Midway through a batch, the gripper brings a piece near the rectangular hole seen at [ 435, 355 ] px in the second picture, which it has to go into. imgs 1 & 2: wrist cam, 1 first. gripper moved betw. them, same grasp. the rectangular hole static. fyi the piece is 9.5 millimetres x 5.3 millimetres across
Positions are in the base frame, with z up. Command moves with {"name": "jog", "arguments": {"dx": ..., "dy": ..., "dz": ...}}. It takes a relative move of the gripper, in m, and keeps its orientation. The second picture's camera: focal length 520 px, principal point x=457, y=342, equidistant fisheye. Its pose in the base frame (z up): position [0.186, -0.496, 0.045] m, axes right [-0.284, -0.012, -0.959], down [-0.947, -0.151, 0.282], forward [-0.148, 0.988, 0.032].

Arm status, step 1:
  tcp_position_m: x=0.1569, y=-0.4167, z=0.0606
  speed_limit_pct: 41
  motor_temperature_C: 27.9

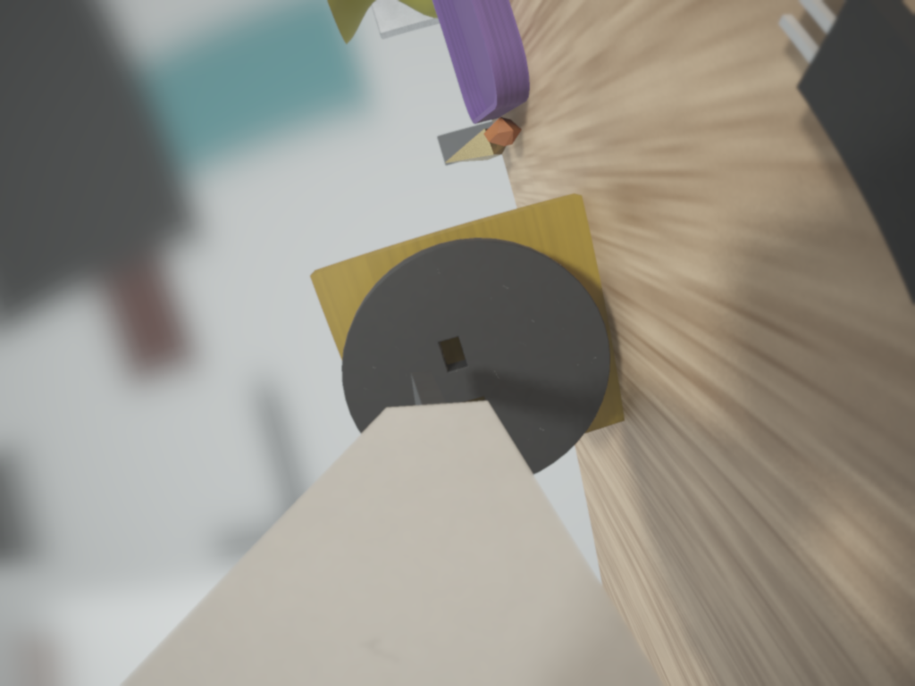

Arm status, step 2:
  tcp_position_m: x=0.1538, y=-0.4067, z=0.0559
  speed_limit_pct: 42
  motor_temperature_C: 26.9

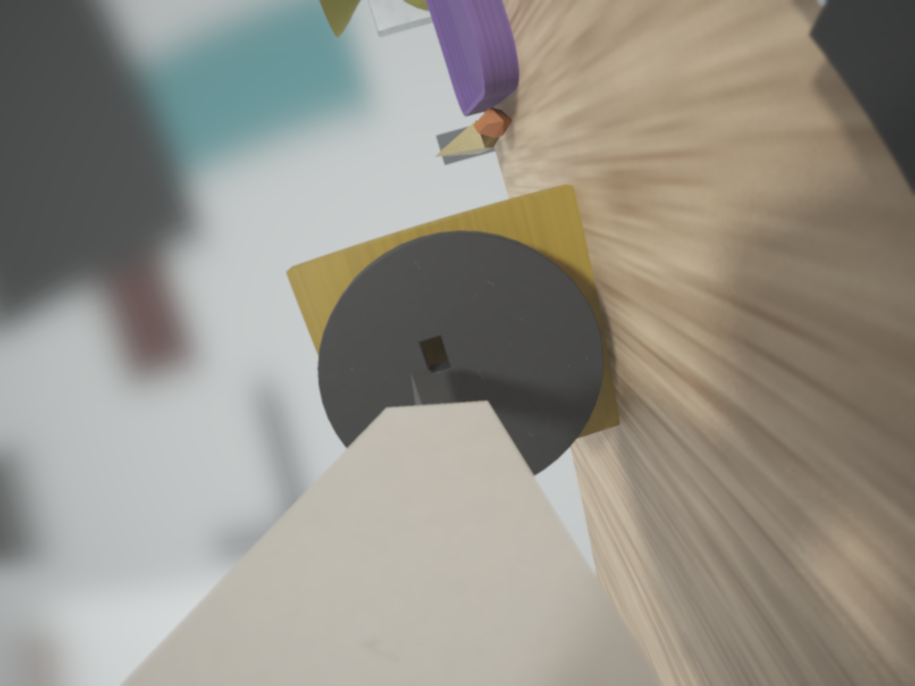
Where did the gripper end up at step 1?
x=0.1569, y=-0.4167, z=0.0606

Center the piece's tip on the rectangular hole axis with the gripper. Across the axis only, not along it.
{"name": "jog", "arguments": {"dx": 0.0029, "dy": -0.0006, "dz": -0.0051}}
